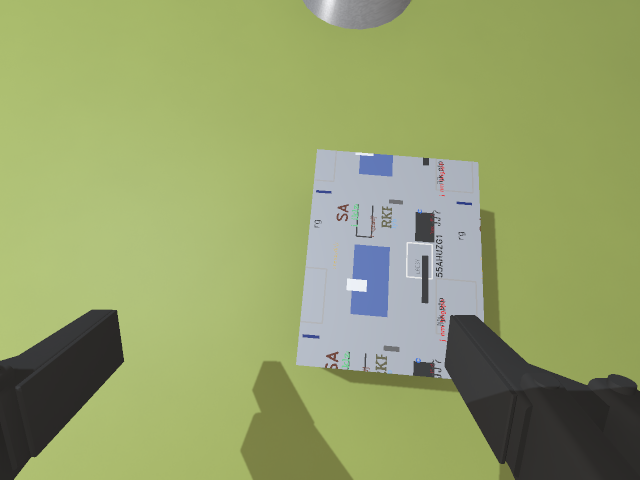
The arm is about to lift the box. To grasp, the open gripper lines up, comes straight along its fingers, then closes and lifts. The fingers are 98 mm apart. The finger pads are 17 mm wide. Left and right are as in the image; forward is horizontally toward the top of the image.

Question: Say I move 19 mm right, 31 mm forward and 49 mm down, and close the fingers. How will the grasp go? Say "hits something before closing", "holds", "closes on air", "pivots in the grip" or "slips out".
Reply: hits something before closing
